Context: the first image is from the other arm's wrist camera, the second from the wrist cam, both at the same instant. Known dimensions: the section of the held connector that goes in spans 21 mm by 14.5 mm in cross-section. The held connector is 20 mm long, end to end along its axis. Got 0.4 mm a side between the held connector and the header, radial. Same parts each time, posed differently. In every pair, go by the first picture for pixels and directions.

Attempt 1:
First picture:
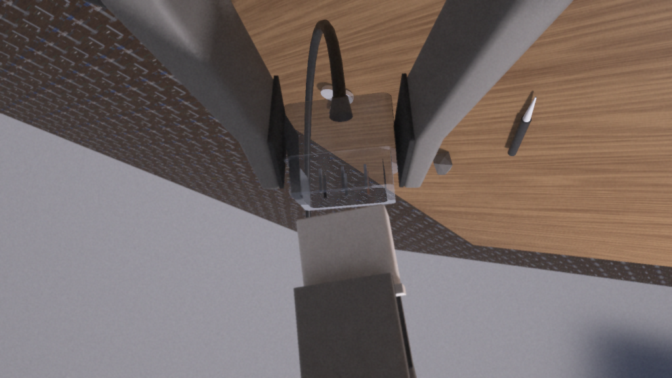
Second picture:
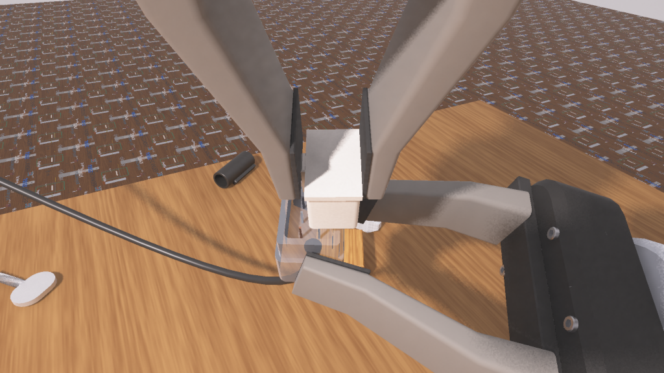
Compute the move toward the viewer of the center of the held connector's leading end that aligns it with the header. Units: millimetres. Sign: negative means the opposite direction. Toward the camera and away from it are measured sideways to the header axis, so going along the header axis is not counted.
-7.3
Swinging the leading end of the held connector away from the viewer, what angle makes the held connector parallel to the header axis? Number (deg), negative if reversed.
-1
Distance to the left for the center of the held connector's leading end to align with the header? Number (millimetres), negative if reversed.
-0.6
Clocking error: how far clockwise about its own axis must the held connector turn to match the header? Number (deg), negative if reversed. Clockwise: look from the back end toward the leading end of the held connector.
+2
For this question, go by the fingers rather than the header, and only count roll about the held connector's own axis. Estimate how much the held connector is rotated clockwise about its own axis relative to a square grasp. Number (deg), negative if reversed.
0
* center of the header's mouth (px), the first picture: (345, 198)
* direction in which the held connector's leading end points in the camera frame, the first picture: [-0.14, -0.95, 0.30]

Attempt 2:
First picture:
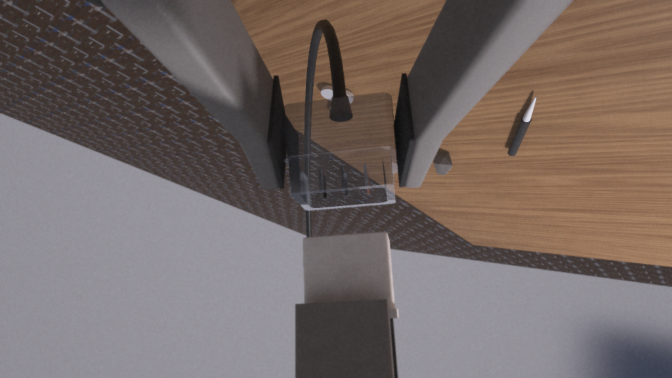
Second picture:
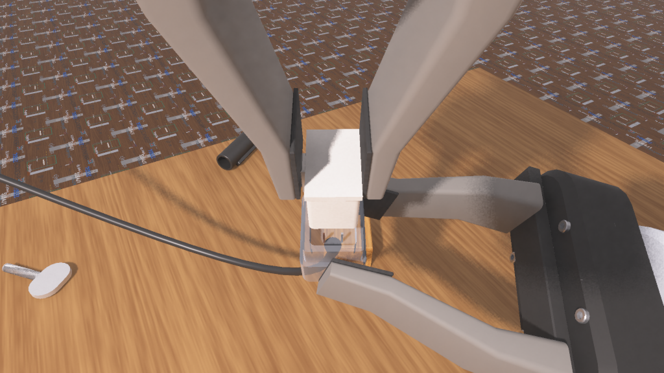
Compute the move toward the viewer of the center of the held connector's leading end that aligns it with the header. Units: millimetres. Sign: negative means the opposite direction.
0.0
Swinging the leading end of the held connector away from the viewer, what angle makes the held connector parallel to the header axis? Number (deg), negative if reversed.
0
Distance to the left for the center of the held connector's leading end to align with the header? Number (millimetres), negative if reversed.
0.0
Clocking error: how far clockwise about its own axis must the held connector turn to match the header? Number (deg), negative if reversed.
0
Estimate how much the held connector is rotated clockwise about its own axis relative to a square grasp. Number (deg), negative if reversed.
0
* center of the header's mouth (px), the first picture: (345, 198)
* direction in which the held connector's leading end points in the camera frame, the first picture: [-0.05, -0.96, 0.28]

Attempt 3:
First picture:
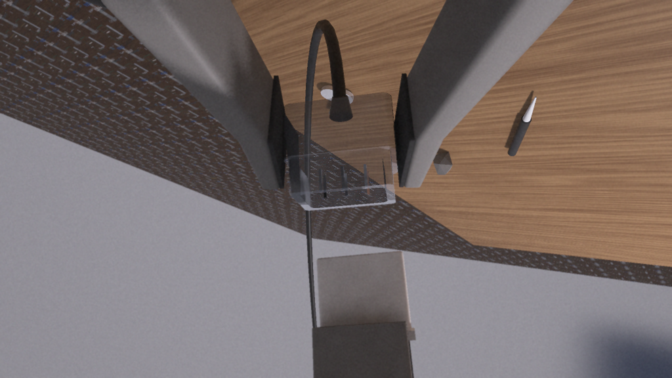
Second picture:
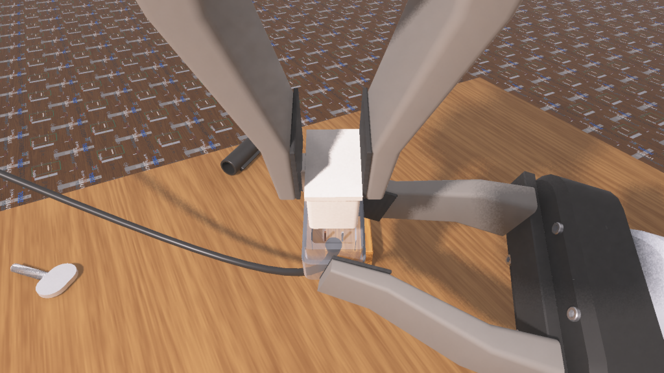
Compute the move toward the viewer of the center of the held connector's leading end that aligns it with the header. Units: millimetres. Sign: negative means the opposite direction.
0.0
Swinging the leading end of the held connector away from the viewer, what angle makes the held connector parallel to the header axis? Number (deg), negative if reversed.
0
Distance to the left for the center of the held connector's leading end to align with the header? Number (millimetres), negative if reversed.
+3.3
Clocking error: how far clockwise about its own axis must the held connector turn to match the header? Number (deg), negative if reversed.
+1
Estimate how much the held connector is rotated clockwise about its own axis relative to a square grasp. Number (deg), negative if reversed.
0
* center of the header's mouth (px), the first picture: (345, 198)
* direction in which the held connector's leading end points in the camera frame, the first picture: [-0.07, -0.96, 0.29]

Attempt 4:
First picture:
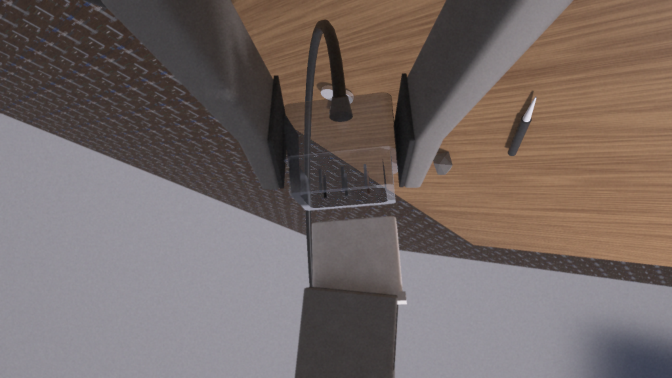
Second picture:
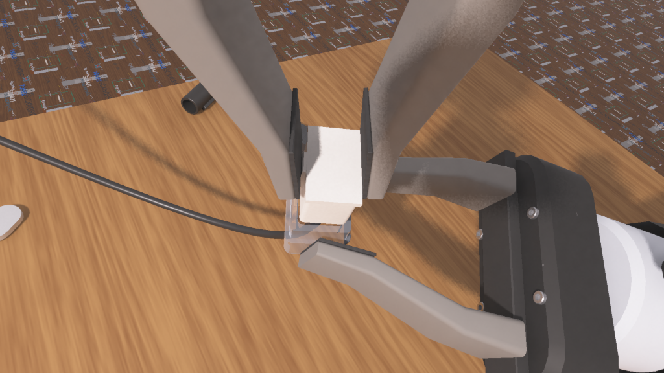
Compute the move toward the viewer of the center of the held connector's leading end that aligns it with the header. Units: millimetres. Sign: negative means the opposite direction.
-0.1
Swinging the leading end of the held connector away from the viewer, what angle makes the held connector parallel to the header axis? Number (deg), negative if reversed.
-2
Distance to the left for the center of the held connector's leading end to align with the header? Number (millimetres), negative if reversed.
+2.3
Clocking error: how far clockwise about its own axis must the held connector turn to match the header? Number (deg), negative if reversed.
0
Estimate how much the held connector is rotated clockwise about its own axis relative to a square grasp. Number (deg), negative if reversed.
+1
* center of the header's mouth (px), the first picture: (345, 198)
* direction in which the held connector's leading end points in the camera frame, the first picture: [-0.04, -0.95, 0.32]

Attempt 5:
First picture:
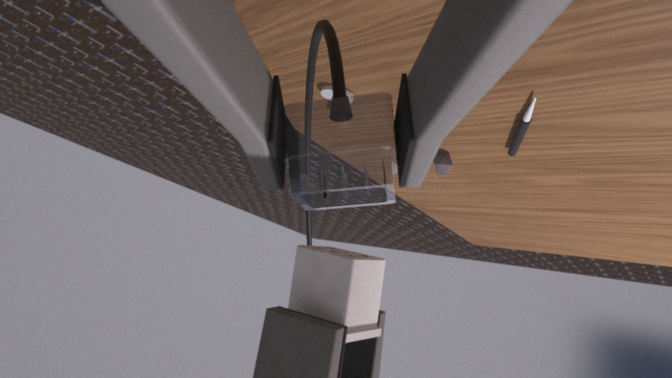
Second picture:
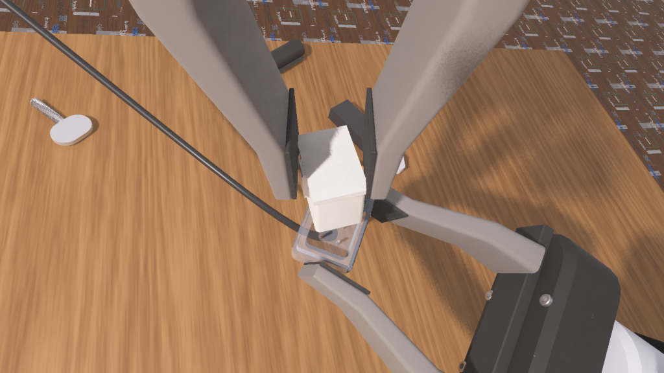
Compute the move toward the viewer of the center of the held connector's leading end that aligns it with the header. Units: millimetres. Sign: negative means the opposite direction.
+5.1
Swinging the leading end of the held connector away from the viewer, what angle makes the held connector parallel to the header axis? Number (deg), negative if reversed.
+13
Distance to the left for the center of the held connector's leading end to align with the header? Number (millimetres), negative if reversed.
-2.0
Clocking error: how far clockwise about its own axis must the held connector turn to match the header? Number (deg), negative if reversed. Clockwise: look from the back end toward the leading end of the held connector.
+34
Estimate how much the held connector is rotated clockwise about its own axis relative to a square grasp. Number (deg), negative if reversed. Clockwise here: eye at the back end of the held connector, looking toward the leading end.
-14
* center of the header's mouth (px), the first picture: (345, 198)
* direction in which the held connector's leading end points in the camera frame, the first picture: [0.14, -0.99, 0.05]

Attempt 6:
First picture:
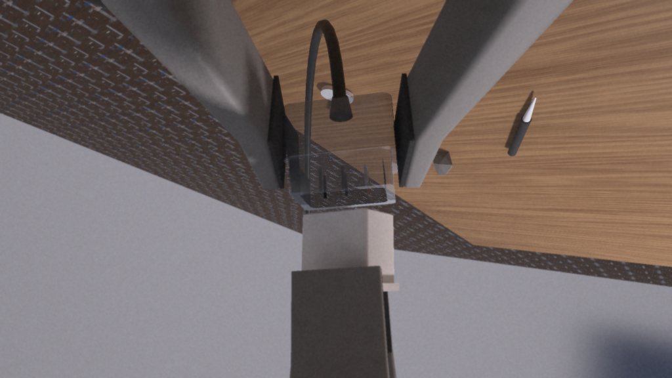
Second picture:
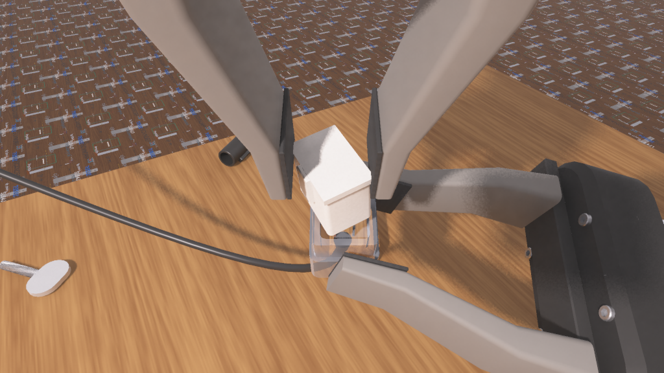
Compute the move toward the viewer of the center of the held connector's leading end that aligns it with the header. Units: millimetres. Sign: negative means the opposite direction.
+3.1
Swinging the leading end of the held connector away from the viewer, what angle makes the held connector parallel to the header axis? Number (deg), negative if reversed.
+5
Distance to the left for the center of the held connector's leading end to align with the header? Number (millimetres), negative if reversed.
+0.4
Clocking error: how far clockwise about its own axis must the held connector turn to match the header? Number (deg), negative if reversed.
+28
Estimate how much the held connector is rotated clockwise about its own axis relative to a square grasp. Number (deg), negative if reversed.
-27
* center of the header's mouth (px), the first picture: (345, 198)
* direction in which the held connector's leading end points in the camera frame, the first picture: [0.01, -0.98, 0.20]
